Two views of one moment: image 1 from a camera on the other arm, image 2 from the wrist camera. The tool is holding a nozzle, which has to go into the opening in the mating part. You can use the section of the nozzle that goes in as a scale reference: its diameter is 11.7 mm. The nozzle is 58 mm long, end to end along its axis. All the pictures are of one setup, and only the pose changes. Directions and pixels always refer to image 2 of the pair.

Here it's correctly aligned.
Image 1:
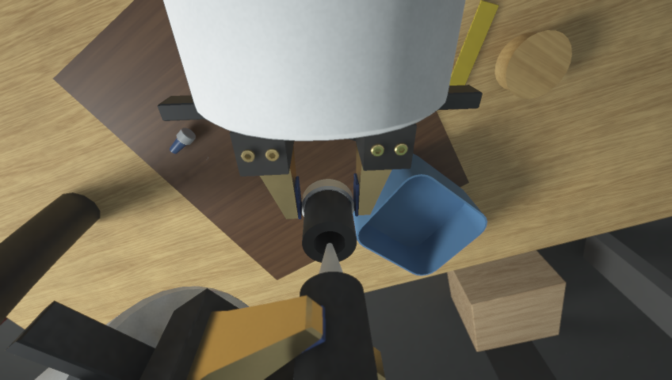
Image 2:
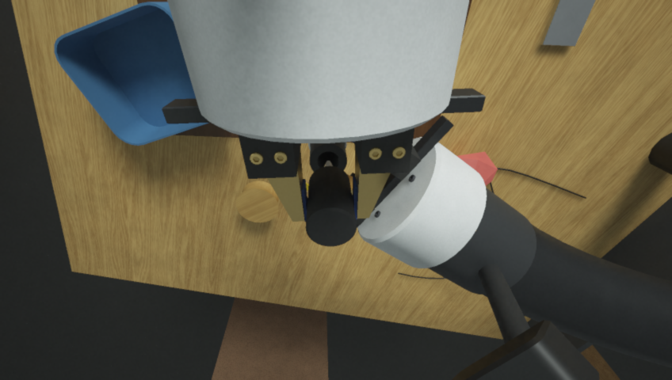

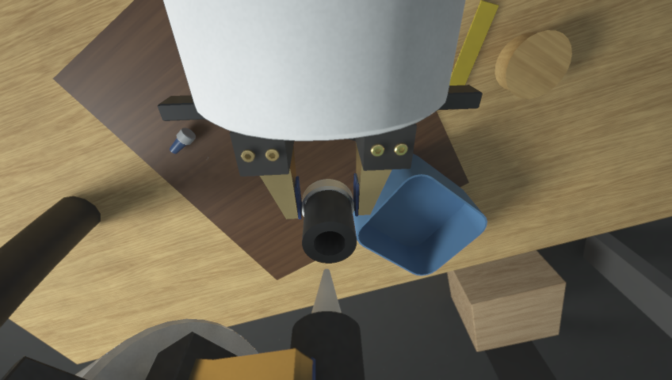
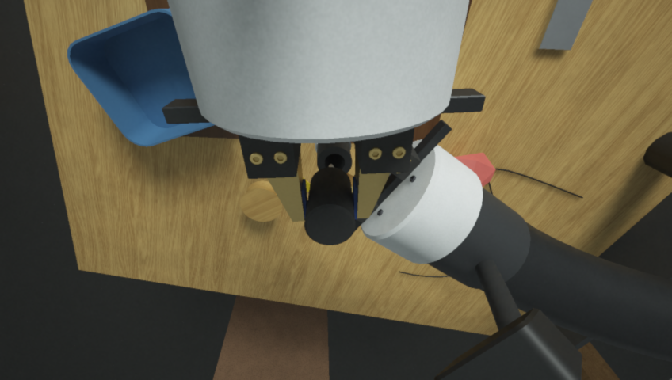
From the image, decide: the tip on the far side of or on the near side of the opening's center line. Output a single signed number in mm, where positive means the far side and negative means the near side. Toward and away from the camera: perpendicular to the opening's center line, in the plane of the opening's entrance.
-3.7
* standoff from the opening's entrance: 10.3 mm

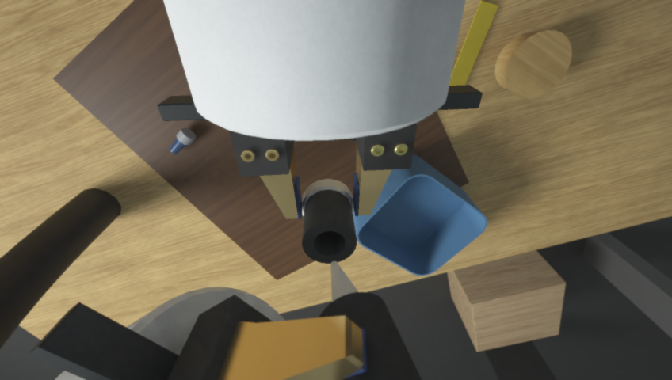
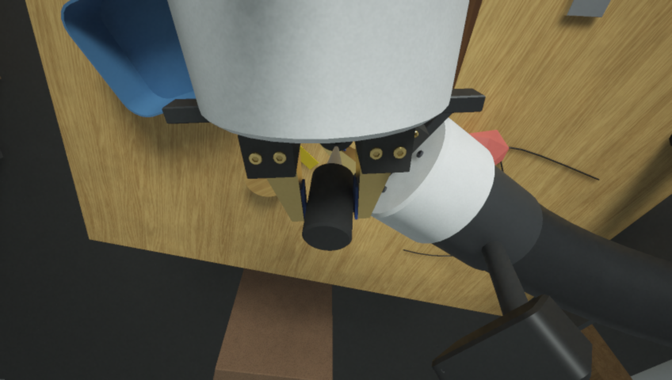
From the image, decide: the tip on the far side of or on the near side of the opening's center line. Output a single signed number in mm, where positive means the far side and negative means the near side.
+1.6
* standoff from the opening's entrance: 11.9 mm

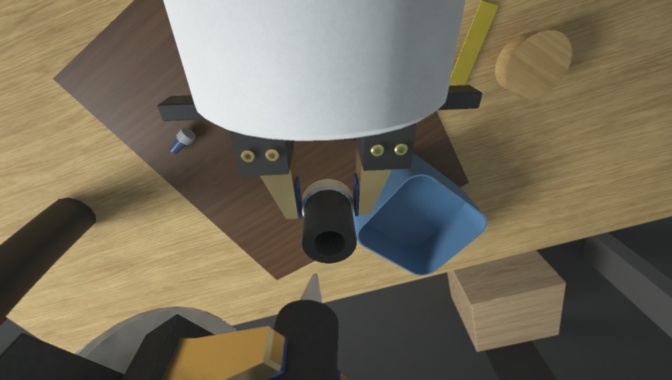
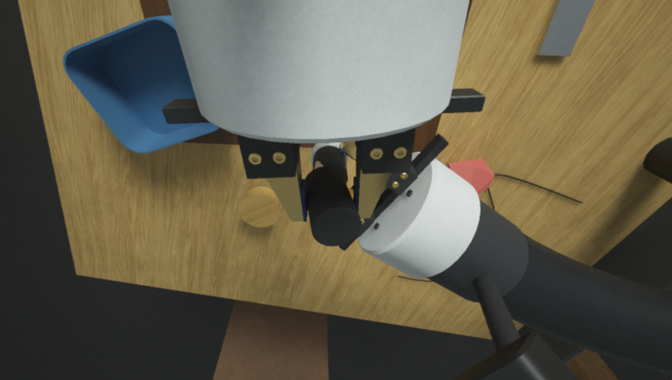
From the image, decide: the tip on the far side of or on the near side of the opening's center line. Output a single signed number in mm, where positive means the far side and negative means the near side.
-12.8
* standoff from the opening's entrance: 4.0 mm

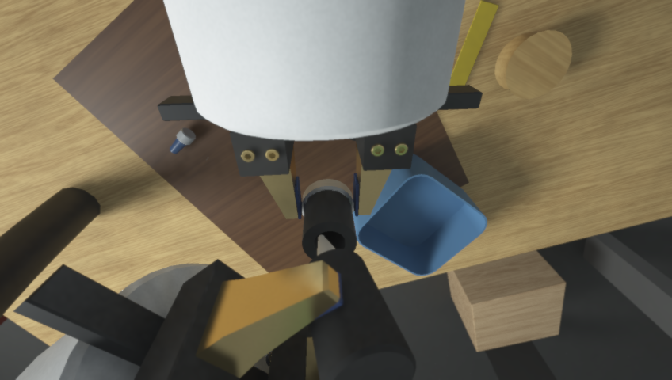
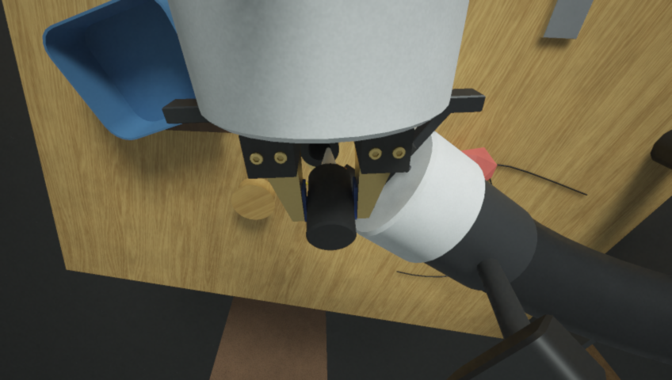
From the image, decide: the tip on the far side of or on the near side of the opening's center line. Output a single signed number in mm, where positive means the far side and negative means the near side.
-0.4
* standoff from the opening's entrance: 0.4 mm

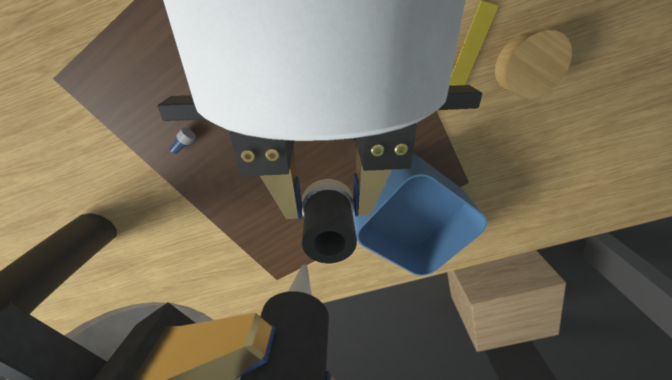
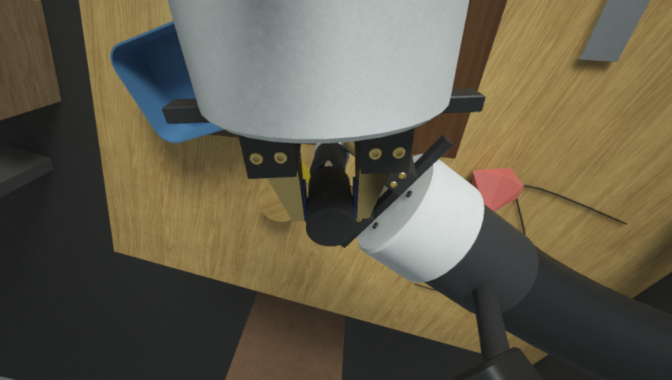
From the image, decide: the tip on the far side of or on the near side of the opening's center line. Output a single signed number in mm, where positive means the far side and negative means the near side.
-11.1
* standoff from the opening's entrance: 6.8 mm
